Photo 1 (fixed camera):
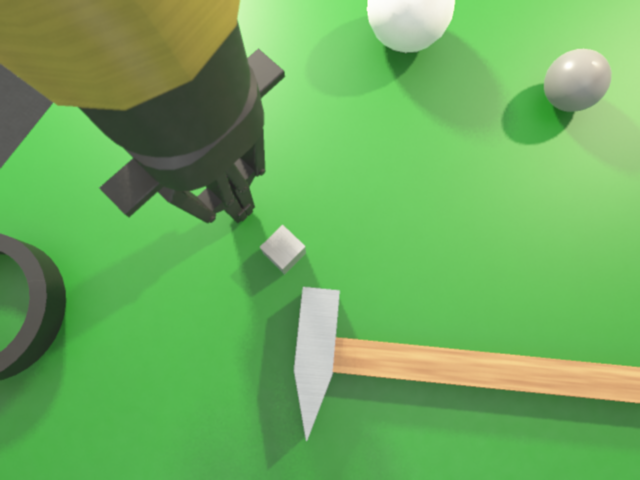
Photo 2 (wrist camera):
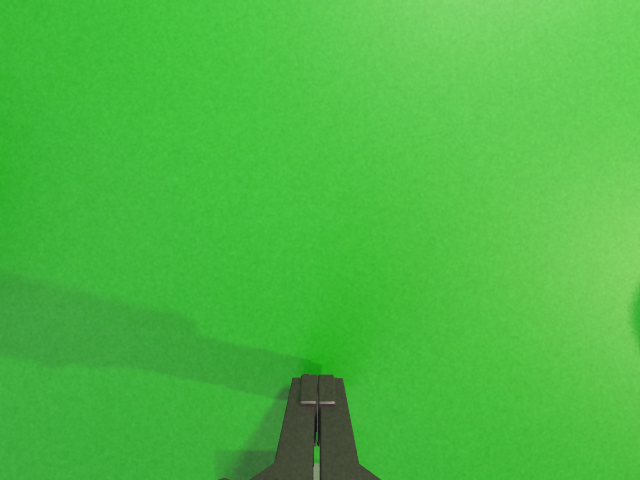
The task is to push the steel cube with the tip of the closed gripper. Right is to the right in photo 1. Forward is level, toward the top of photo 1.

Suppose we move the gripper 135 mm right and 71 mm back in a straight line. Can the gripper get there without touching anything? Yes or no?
No
